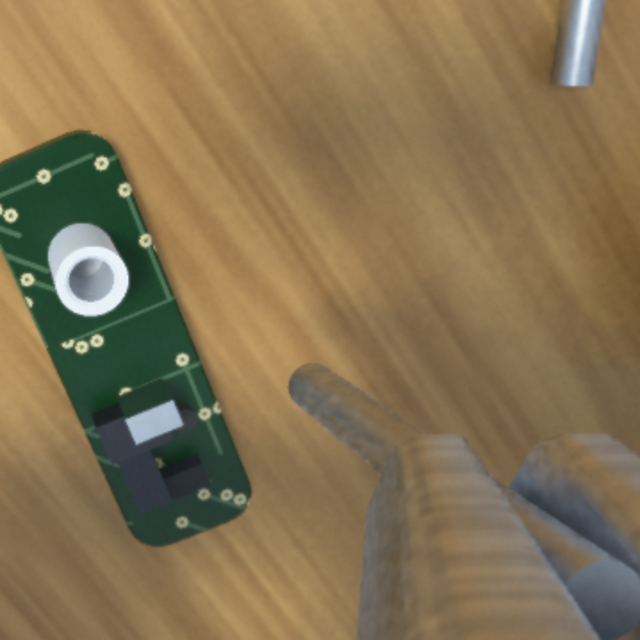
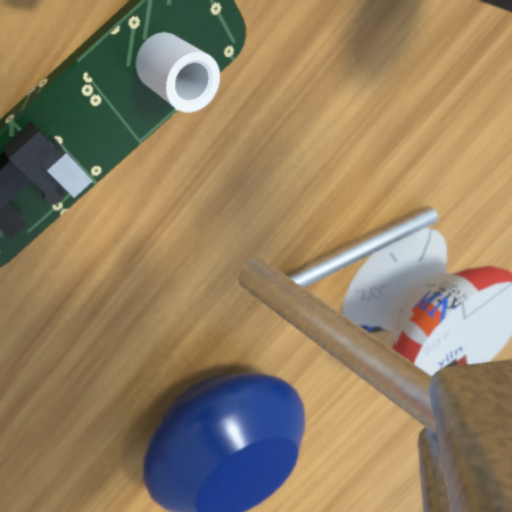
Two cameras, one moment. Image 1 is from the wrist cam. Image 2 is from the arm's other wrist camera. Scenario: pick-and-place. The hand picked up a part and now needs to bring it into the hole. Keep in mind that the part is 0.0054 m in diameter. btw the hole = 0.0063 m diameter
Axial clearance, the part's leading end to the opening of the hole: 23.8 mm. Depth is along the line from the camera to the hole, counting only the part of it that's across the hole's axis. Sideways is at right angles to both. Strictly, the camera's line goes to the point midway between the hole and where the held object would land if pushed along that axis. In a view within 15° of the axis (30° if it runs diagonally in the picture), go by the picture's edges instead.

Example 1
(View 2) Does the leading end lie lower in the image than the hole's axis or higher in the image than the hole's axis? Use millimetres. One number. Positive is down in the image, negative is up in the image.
16.9

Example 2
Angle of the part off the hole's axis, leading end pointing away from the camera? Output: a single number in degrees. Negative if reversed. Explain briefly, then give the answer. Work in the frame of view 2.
If it were straight, the part would be seen about 49° from end-on
It's seen about 53° from end-on
Its rear end leans 53 - 49 = 4° away from the camera, so its leading end points toward the camera
Answer: -4

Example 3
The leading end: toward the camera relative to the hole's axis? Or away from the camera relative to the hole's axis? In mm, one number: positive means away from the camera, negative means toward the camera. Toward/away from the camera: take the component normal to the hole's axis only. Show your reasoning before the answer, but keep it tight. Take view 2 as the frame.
View 2: leading end at [251, 272], hole at [193, 82]
View 1: leading end at [311, 385], hole at [92, 281]
Let g be the gap along the axis, d the offset away from view 2's camera, and s the offset downward in view 2
s ≈ 16.9 mm
In view 2 it looks 23.7 mm out along the axis: 0.55 g + 0.83 d - 0.12 s = 23.7
In view 1 it looks 18.5 mm across the axis (right is positive): 0.98 d + 0.2 s = 18.5
Solving: g = 23.5 mm, d = 15.4 mm
Answer: 15.4

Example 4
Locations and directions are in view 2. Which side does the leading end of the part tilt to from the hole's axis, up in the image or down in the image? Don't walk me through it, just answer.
down
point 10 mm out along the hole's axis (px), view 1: [102, 305]
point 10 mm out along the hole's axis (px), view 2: [223, 103]
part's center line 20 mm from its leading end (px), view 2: [348, 343]
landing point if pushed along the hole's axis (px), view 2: [184, 204]
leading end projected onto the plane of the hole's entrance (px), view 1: [251, 314]

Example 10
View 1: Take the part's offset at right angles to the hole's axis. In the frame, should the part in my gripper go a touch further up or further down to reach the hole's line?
up
